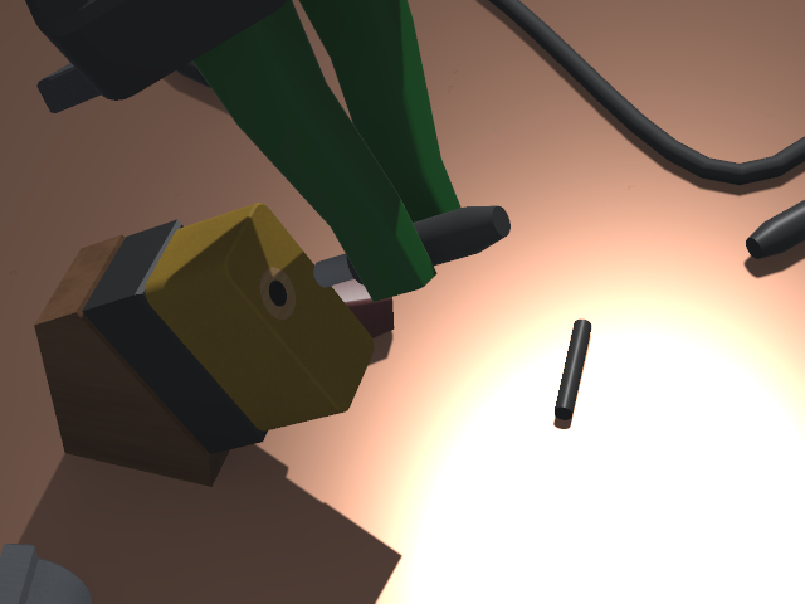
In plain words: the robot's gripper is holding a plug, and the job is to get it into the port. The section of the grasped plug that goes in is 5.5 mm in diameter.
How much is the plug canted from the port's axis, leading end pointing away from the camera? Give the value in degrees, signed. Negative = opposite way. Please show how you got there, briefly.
Leading end at [319, 275]
30 mm back along its center line: [437, 240]
If it were straight, that would be at [436, 240]
The difference has a component of 0.7 px away from the camera
At about 2.85 px/mm, that's 0.7 / 2.85 = 0.2 mm
Its back end leans asin(0.2 / 30) = 0° that way
=> 0

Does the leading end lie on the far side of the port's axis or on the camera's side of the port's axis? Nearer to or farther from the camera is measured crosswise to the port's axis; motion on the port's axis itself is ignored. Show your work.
Leading end at [319, 275], port at [277, 293]
Gap along the axis ≈ 16.8 mm
Pushed straight in, it lands at [258, 293]
Its miss has a component of 18.8 px towards the camera
Scale that way ≈ 3.0 px/mm
Offset = 18.8 / 3.0 = 6.3 mm
=> camera's side

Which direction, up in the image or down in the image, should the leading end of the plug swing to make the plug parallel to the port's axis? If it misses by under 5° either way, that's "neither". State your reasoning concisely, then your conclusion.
Leading end at [319, 275]
30 mm back along its center line: [437, 240]
If it were straight, that would be at [436, 240]
The difference has a component of 0.1 px up in the image
At about 5.13 px/mm, that's 0.1 / 5.13 = 0.0 mm
Its back end leans asin(0.0 / 30) = 0° that way
=> neither

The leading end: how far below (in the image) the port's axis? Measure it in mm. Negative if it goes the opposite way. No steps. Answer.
-1.2

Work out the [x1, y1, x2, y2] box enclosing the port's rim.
[268, 280, 286, 306]

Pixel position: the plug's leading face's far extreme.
[324, 273]

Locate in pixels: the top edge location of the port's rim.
[273, 280]

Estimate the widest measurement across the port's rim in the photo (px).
27 px

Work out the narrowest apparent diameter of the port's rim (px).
17 px

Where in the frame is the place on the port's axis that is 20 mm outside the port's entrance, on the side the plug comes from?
[350, 272]

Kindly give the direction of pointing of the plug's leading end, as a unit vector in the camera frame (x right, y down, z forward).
[-0.79, 0.22, 0.57]
